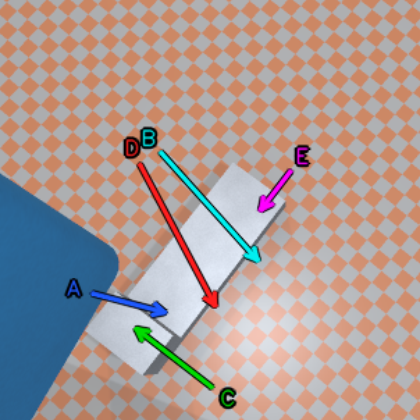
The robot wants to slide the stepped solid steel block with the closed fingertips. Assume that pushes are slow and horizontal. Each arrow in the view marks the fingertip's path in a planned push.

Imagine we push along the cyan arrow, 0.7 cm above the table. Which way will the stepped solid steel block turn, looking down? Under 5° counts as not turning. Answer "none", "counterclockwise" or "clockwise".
clockwise
